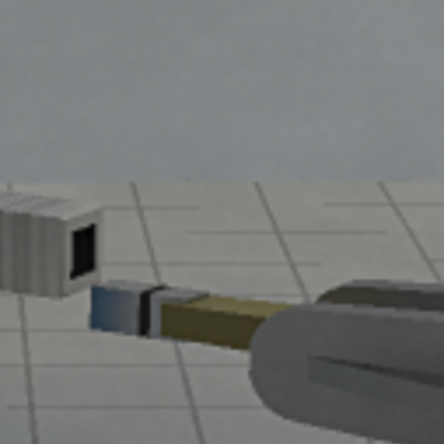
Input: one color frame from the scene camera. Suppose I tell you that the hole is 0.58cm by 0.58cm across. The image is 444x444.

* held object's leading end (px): (100, 303)
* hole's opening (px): (83, 251)
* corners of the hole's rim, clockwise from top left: (71, 232), (95, 224), (95, 270), (71, 279)
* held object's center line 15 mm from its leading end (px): (205, 318)
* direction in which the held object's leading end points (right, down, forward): [-0.82, -0.20, 0.53]
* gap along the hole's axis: 0.1 mm
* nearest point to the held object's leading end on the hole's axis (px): (84, 251)
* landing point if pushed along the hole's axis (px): (99, 303)
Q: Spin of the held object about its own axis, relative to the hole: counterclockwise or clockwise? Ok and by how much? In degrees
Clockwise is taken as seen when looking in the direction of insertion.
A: Unclear from this view: somewhere between 27° clockwise and 10° counterclockwise. I'd look again from closer, or from another side.
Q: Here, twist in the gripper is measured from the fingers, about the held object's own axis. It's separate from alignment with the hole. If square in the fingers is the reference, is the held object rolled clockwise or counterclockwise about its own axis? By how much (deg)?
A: Hard to tell from this view: probably between 18° clockwise and 19° counterclockwise. I'd look again from closer, or from another side.
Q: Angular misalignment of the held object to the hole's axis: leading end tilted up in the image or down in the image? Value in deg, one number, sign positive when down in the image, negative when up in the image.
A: 0
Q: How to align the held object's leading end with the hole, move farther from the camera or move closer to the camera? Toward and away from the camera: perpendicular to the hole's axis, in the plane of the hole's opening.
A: closer
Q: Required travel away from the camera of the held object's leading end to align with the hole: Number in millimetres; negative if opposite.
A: -6.0
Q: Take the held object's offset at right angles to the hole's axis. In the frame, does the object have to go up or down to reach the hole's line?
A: It has to go up in the frame.
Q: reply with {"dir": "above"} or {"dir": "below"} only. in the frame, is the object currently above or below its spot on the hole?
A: {"dir": "below"}
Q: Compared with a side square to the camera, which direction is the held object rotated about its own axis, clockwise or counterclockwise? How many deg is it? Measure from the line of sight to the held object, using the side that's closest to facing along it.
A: Can't tell exactly from this view: probably between 16° clockwise and 21° counterclockwise. A closer look or another angle would help.
